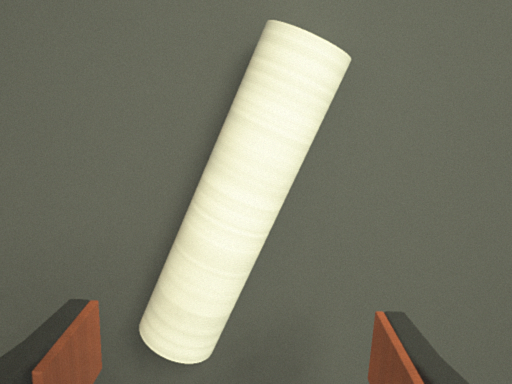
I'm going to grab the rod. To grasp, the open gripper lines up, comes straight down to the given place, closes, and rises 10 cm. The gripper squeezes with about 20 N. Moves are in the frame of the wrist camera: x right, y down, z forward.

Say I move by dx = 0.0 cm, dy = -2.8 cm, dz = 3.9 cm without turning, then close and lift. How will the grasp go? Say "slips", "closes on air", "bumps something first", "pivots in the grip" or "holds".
holds

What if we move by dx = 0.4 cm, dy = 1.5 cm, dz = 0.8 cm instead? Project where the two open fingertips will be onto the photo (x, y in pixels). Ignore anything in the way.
[122, 371] and [375, 381]

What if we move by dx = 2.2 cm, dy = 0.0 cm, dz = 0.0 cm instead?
[173, 334] and [443, 345]

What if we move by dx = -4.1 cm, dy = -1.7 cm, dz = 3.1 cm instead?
[24, 261] and [240, 269]

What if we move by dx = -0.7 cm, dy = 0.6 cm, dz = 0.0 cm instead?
[76, 354] and [347, 365]
